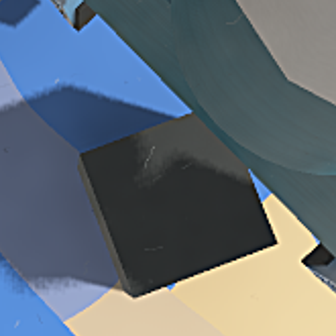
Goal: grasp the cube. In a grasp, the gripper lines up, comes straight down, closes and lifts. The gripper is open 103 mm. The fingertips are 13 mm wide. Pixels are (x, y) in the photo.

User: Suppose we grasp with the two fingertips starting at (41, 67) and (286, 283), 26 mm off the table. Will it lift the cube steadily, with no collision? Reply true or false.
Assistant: true
